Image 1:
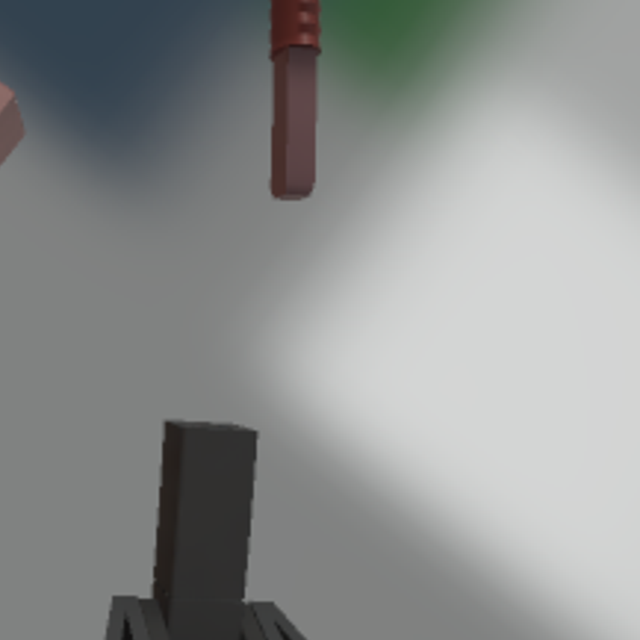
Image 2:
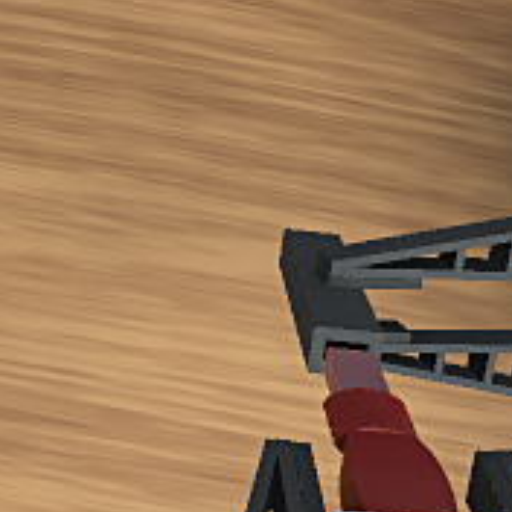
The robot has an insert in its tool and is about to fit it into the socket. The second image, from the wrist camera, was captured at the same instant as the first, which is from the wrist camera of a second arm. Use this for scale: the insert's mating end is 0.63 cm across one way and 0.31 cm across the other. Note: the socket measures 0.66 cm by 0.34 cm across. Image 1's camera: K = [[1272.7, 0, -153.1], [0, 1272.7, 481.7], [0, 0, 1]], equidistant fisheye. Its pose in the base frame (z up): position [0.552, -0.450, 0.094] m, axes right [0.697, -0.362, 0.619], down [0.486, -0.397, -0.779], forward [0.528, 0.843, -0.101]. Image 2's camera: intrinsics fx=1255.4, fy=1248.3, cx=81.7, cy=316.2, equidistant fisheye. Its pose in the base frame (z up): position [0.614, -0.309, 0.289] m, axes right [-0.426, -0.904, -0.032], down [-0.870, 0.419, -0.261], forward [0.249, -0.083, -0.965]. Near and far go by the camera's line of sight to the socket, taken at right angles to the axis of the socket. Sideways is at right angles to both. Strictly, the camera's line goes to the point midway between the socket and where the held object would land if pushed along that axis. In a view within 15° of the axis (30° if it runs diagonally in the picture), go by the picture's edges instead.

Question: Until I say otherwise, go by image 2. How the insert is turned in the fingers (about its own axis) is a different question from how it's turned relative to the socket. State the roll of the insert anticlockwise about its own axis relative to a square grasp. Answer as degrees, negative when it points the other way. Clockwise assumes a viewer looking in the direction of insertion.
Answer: -3
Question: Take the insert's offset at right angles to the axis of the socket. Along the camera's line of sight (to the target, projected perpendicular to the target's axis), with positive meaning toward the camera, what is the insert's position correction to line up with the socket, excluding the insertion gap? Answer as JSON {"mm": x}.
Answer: {"mm": -9.7}
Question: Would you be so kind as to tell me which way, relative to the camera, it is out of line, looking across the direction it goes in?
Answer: Toward the camera
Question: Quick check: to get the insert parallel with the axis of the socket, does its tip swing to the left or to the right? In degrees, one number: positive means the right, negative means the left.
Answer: 0
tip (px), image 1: [291, 197]
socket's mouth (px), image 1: [209, 425]
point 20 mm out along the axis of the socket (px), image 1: [219, 224]
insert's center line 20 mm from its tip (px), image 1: [294, 12]
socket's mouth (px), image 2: [345, 353]
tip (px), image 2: [347, 358]
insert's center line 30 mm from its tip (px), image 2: [384, 464]
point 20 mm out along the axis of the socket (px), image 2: [365, 409]
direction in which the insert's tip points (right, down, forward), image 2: [0.06, -0.35, 0.94]
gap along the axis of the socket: 0.0239 m
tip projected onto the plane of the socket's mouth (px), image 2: [325, 296]
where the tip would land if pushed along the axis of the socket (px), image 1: [280, 427]
